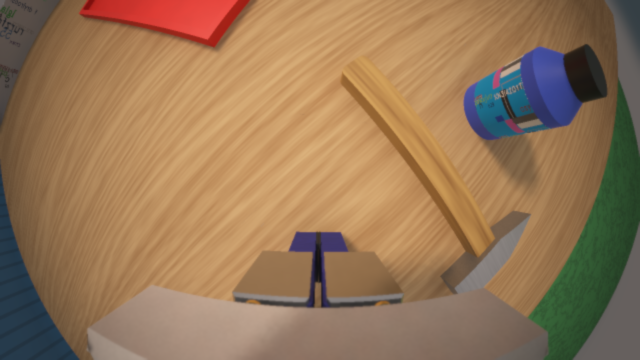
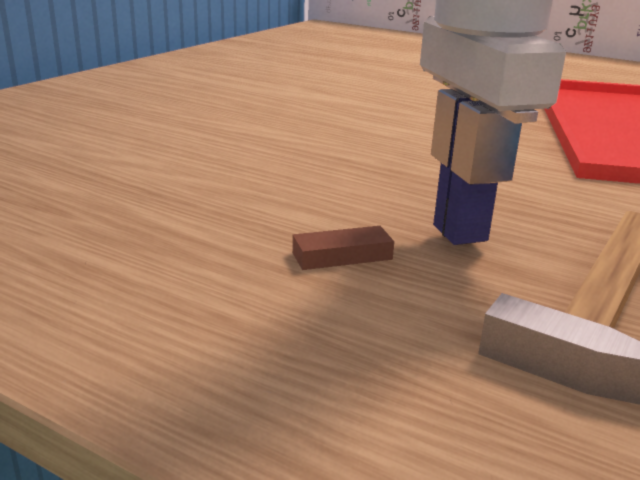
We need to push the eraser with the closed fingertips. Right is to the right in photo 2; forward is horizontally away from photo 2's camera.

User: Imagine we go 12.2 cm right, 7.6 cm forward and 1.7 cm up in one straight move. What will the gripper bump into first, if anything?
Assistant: Nothing
